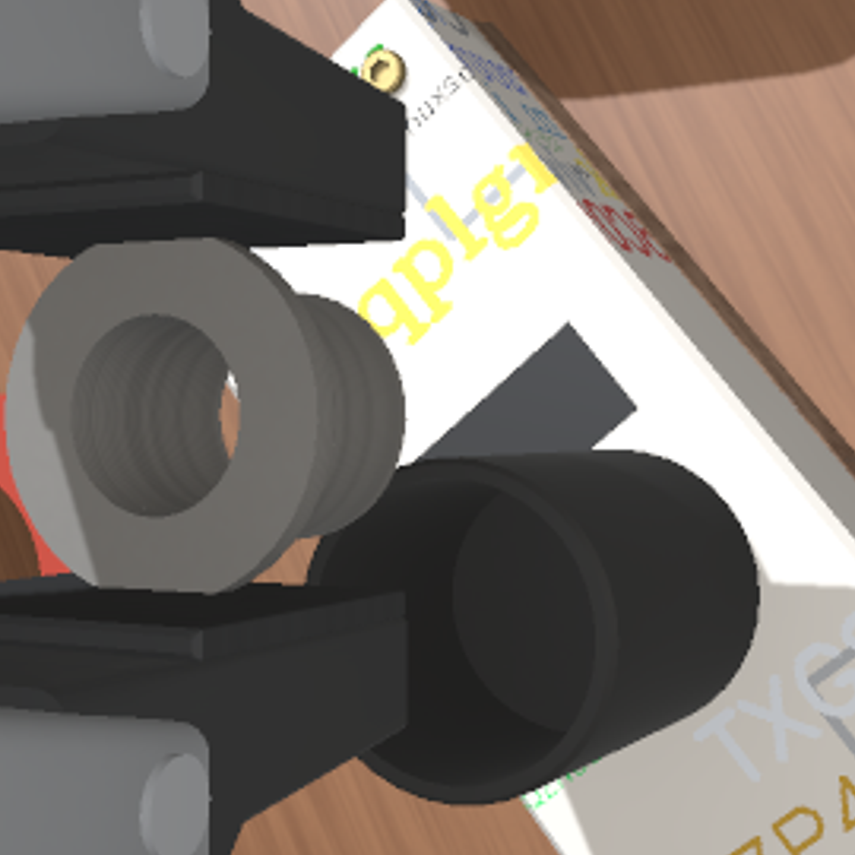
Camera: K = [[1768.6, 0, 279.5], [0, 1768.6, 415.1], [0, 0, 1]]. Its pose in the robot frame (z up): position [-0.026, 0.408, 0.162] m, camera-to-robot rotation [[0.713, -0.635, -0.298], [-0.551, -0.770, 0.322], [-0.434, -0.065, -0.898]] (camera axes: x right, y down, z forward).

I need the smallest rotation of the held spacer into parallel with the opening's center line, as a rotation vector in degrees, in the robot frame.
[0, 0, 0]

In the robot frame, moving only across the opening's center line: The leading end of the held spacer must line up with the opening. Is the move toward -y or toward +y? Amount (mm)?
-y, 15.7 mm

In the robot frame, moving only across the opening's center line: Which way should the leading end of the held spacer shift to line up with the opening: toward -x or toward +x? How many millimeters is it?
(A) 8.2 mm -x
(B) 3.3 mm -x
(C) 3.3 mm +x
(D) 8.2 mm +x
B

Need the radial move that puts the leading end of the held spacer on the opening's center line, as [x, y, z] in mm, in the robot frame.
[-3.3, -15.7, -0.3]

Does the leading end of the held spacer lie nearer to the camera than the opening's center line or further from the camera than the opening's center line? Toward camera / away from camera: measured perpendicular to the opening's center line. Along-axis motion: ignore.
Further

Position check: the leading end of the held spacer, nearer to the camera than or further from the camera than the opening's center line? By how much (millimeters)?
Further, 5.5 mm
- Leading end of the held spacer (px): (295, 415)
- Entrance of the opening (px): (449, 631)
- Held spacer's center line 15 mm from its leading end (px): (165, 415)
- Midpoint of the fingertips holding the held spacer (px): (230, 415)
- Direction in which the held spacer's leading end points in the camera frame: [0.50, 0.00, 0.86]
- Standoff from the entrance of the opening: 7.2 mm
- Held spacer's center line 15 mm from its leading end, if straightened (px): (165, 415)
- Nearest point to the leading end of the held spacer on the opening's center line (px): (400, 644)
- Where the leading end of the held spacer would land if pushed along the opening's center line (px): (348, 415)
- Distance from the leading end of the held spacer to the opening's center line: 16.1 mm
